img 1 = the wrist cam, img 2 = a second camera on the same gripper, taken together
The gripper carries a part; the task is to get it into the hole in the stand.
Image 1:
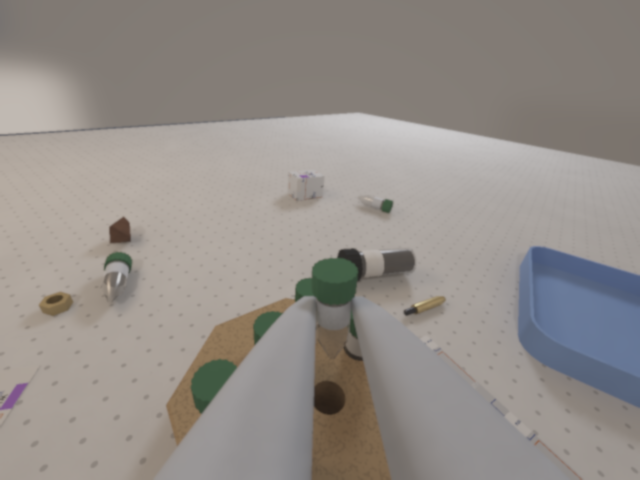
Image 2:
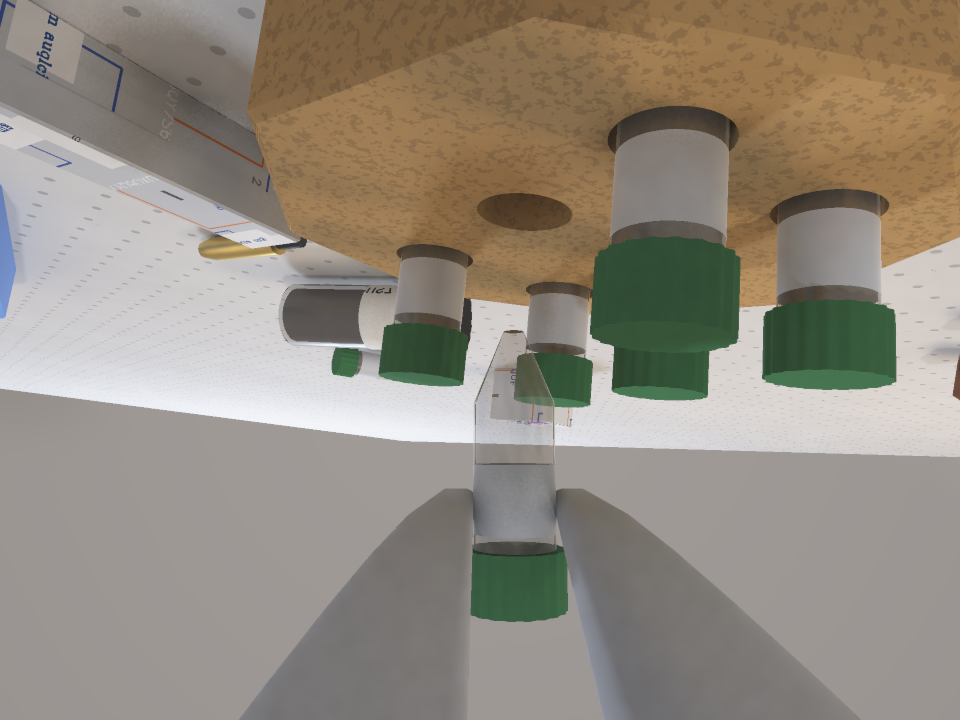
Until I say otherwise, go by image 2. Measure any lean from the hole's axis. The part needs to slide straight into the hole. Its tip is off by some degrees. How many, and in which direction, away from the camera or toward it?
3 degrees, toward the camera.

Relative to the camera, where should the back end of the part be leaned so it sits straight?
Toward the camera

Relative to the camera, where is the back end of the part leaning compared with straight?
Away from the camera

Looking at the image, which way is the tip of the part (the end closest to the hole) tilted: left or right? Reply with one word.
left

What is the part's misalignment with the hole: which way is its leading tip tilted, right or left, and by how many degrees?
Left, 5 degrees

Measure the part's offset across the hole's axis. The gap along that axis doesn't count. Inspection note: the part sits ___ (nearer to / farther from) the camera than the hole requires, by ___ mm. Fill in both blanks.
Farther from, 8.6 mm

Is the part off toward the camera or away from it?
away

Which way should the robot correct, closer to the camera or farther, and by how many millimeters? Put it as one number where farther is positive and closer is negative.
-8.6 mm
